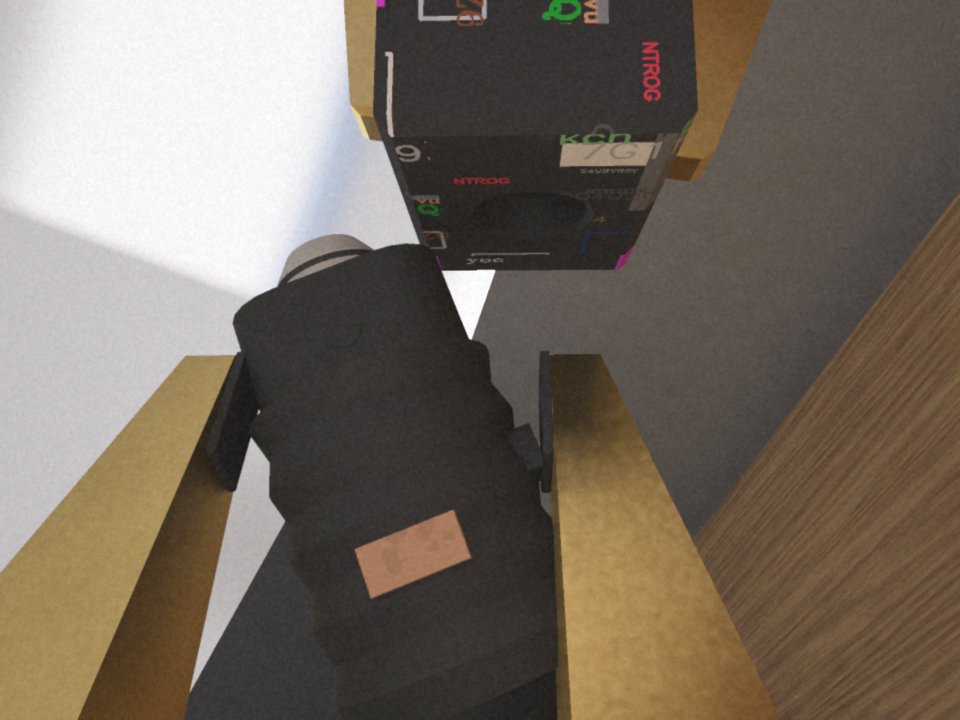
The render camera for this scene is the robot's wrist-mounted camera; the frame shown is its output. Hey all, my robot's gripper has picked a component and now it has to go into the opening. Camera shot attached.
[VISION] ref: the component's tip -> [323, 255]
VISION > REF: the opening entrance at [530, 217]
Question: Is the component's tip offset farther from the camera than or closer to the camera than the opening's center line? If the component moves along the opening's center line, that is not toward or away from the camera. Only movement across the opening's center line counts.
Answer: farther
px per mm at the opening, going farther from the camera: 2.7

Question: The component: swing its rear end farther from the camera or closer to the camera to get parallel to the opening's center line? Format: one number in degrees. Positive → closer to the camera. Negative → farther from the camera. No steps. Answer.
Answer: -8.5
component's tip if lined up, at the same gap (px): [530, 249]
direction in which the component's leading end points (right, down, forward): [-0.36, -0.89, 0.27]

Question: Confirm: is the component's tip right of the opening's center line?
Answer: no

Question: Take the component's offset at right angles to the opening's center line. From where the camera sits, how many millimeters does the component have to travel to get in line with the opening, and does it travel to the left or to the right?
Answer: 30 mm, to the right

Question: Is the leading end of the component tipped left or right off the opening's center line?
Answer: left
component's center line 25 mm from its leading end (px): [378, 408]
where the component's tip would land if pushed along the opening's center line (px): [324, 224]
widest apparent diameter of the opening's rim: 114 px
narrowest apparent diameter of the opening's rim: 42 px
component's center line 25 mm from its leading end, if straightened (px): [315, 424]
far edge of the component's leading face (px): [329, 271]
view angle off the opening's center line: 68.8°
